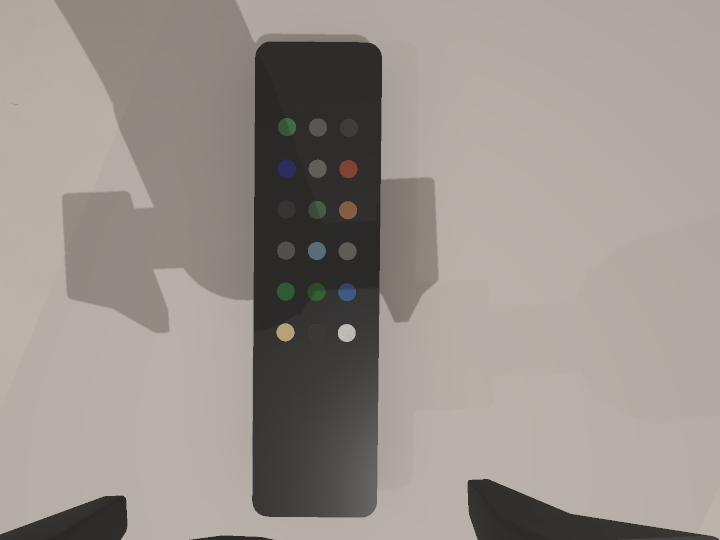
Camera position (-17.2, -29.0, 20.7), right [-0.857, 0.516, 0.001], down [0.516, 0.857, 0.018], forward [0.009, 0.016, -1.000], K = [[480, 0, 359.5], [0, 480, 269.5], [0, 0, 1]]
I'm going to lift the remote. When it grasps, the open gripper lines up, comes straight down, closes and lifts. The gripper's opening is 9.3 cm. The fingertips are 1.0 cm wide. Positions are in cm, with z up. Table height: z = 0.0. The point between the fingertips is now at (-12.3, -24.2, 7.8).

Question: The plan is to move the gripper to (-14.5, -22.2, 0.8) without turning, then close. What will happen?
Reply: A finger hits the remote on the way in.

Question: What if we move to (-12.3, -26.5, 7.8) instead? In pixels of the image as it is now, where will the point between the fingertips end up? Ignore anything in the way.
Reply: (252, 431)

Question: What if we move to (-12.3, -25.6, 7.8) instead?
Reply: (269, 459)

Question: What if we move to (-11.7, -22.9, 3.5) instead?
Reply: (317, 482)

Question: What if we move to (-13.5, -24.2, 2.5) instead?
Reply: (341, 418)
